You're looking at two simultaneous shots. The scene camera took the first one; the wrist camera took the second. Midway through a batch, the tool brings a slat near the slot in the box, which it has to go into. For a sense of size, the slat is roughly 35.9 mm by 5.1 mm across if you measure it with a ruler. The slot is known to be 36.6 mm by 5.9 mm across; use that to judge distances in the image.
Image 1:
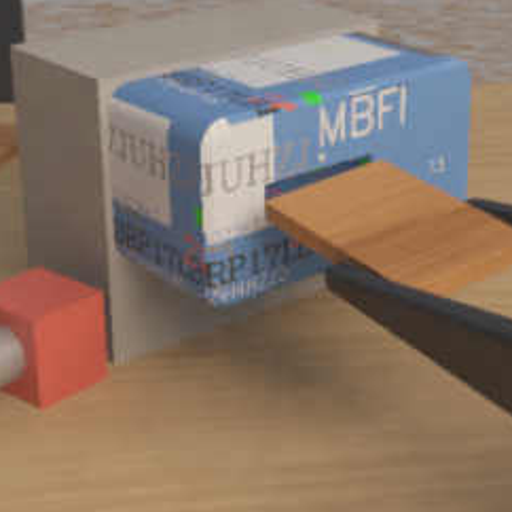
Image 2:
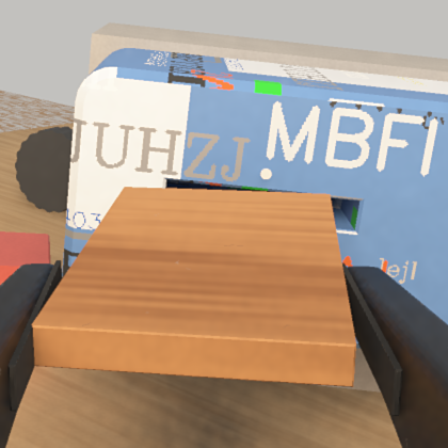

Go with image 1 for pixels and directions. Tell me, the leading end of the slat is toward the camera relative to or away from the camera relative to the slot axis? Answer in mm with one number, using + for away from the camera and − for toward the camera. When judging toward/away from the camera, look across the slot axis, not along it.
-7.8
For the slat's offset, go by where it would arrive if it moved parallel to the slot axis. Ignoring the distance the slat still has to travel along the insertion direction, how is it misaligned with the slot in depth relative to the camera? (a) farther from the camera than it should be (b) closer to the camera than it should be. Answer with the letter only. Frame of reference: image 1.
b
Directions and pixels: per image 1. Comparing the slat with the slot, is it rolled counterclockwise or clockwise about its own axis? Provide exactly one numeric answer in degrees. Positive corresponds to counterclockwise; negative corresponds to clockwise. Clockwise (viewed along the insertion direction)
6
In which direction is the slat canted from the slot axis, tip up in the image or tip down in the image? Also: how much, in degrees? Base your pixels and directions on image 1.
5 deg up
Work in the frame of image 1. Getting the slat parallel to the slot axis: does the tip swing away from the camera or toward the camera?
toward
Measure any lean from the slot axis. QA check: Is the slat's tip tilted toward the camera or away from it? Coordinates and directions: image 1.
The tip is tilted 4° away from the camera.
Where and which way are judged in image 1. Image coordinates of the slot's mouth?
(321, 180)
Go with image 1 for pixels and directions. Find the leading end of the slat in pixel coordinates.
(324, 188)
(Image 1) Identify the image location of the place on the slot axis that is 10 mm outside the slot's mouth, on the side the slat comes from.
(347, 190)
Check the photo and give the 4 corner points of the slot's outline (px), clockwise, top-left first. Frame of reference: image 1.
(266, 186), (372, 154), (372, 175), (266, 208)
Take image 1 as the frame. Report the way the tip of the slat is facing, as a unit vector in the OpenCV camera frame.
[-0.59, -0.32, 0.74]
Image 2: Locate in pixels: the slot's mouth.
(261, 206)
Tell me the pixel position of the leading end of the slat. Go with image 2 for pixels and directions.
(225, 203)
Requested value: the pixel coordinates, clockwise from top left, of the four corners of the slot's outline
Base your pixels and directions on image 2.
(166, 180), (360, 201), (355, 231), (163, 210)
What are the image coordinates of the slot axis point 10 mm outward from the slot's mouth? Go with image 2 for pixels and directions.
(266, 221)
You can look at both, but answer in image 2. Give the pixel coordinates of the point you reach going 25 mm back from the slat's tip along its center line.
(213, 254)
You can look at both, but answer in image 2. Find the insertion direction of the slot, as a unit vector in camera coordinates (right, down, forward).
[0.03, -0.25, 0.97]
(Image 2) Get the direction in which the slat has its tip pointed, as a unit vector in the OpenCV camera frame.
[0.14, -0.28, 0.95]
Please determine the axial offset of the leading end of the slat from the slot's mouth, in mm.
10.1
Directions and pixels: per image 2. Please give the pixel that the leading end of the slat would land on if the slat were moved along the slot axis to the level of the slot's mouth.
(222, 189)
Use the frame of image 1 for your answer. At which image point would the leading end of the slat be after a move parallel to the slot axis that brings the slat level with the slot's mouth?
(298, 178)
